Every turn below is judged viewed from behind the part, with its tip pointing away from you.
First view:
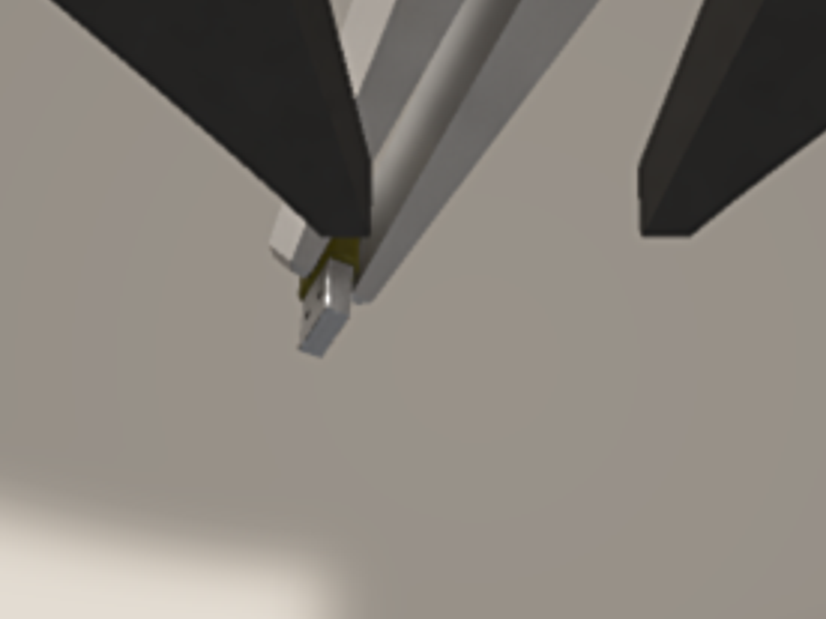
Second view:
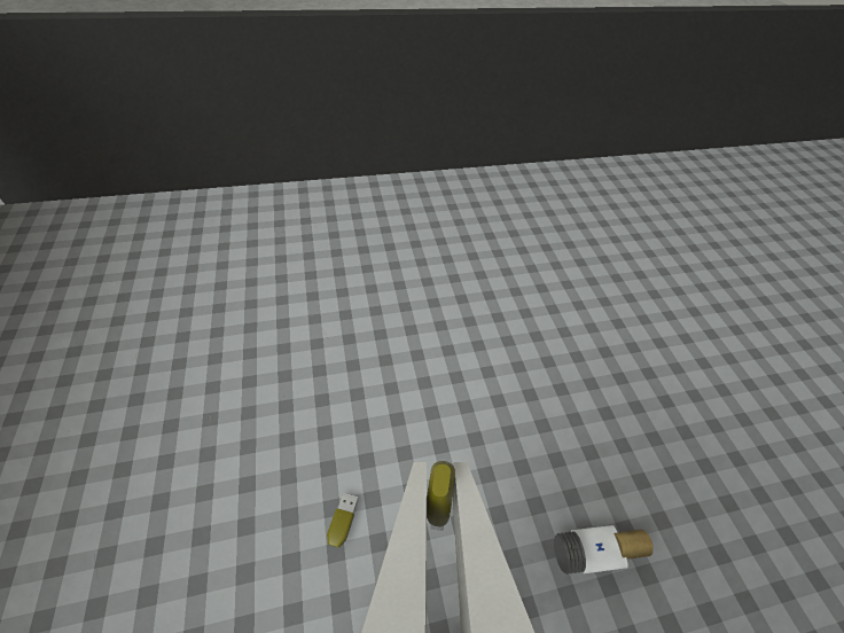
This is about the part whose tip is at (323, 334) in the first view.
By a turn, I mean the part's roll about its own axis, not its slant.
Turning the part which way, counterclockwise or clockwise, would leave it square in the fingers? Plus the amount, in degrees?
9.2 degrees counterclockwise

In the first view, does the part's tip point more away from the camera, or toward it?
Toward

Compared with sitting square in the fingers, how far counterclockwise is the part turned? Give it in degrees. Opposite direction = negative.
-9.2

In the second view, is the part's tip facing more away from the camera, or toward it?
Away
